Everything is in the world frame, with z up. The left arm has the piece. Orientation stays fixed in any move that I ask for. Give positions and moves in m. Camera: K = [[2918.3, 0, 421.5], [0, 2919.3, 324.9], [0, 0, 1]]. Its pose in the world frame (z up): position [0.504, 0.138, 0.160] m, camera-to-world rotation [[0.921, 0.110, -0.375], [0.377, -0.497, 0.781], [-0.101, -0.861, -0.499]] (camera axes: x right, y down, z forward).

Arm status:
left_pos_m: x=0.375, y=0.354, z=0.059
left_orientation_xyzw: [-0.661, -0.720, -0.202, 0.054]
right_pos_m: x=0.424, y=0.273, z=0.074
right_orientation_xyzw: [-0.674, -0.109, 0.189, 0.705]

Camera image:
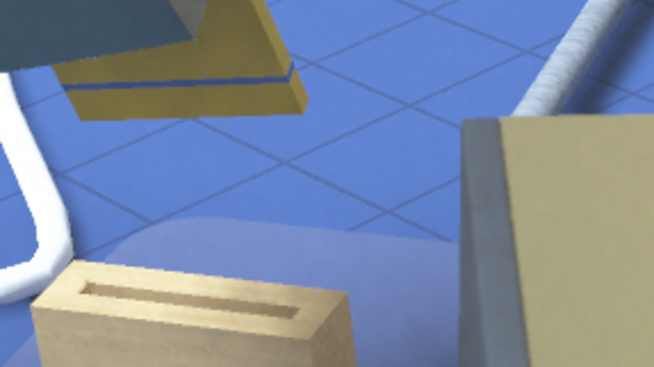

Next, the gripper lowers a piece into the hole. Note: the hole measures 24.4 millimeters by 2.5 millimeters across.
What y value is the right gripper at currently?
0.273 m

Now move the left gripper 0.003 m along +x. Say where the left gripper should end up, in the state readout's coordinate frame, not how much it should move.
x=0.378, y=0.354, z=0.059
